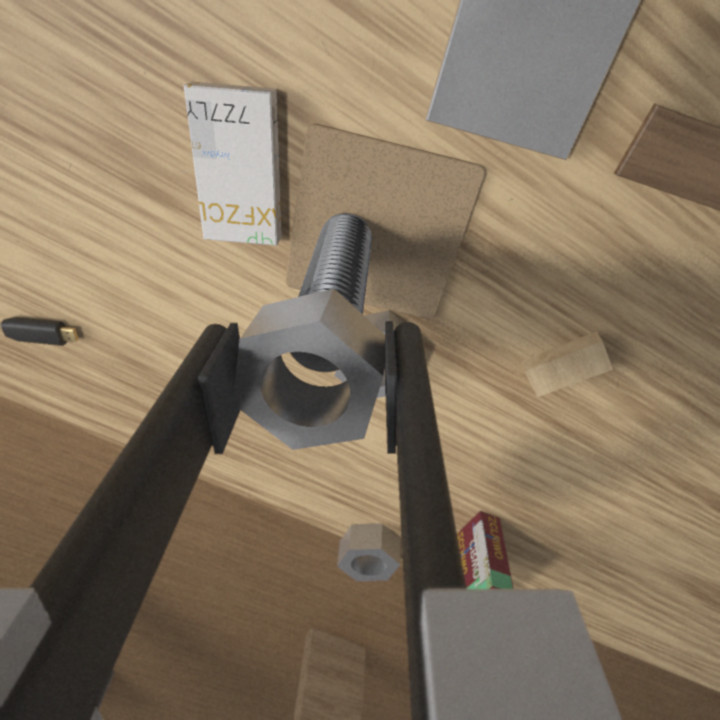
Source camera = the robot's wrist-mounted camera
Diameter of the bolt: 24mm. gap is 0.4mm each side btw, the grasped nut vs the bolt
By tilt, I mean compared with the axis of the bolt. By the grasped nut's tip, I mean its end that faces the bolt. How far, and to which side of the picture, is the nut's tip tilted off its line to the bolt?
5° to the right
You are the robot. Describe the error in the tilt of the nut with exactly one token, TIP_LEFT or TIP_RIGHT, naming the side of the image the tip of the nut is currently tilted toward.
TIP_RIGHT
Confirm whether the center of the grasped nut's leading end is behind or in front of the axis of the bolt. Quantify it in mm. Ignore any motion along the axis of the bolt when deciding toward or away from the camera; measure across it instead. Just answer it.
0 mm
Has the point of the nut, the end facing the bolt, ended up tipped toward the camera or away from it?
Away from it
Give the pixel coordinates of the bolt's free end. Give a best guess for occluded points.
(321,344)
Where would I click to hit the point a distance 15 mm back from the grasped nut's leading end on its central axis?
(309,379)
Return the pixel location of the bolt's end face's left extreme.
(287,336)
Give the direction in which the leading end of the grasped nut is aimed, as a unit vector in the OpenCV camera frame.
[0.12, -0.51, 0.85]
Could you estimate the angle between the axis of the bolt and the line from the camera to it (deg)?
35
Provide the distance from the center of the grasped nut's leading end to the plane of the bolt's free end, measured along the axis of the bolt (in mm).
4
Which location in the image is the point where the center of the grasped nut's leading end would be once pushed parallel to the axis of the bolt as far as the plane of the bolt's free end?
(321,344)
